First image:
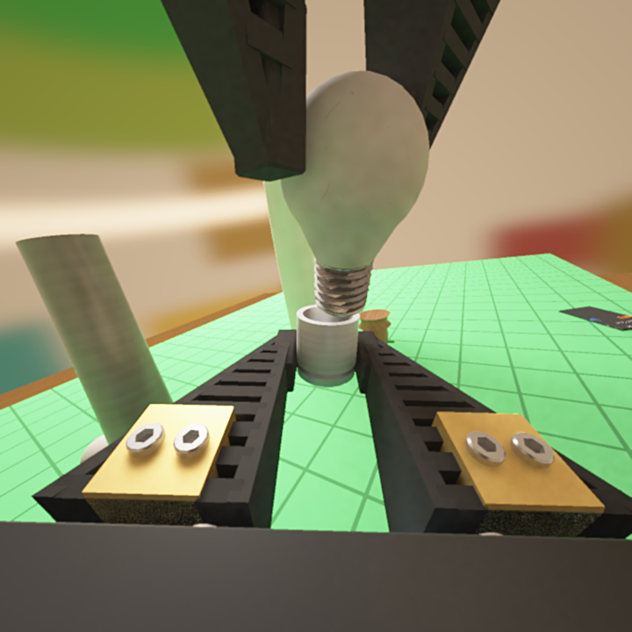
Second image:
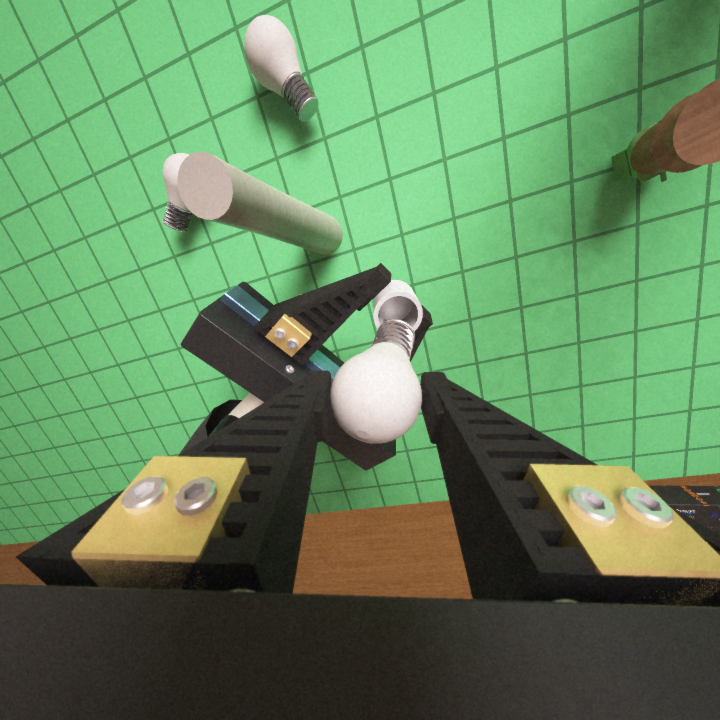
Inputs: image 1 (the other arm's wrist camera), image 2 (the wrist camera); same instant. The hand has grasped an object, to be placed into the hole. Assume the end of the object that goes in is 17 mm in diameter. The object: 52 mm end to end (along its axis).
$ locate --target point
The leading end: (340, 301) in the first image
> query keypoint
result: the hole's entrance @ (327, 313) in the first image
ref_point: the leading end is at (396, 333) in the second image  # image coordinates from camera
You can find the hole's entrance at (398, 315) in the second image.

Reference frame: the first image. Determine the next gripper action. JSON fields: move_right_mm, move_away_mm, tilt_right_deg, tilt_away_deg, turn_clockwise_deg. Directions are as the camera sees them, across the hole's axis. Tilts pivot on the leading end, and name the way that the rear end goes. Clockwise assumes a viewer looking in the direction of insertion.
{"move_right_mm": -4.1, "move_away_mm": 4.8, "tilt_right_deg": 0, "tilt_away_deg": 22, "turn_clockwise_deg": 0}
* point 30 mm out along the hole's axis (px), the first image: (331, 222)
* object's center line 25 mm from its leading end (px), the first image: (346, 224)
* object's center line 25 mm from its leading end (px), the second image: (383, 373)
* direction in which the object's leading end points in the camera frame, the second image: [0.30, -0.66, 0.69]
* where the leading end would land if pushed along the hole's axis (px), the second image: (395, 328)
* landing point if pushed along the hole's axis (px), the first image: (339, 318)

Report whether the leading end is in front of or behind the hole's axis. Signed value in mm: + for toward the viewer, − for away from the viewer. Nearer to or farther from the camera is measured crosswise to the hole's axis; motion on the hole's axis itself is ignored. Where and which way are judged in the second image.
-5.7

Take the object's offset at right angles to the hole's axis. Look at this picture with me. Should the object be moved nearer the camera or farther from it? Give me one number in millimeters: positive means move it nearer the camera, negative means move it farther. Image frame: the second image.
+5.7 mm
